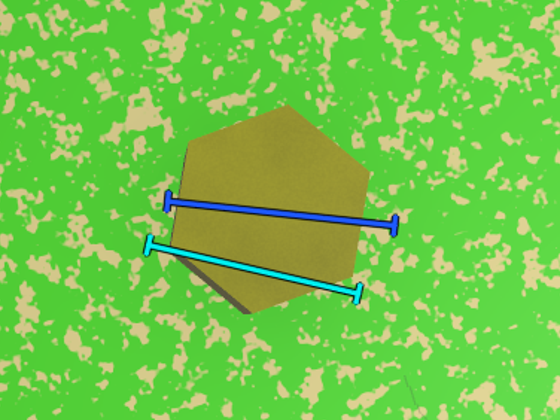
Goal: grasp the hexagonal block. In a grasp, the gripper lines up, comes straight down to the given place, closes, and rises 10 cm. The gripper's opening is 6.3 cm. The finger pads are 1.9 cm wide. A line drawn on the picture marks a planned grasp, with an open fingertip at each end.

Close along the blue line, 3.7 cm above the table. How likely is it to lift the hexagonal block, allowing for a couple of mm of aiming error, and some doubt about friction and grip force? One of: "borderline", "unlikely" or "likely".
unlikely
